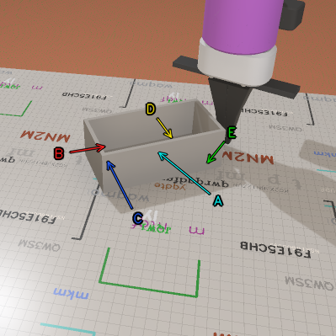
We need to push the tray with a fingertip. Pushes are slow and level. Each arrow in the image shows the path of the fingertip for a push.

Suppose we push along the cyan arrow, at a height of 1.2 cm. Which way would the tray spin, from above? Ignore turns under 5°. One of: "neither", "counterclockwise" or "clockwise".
counterclockwise
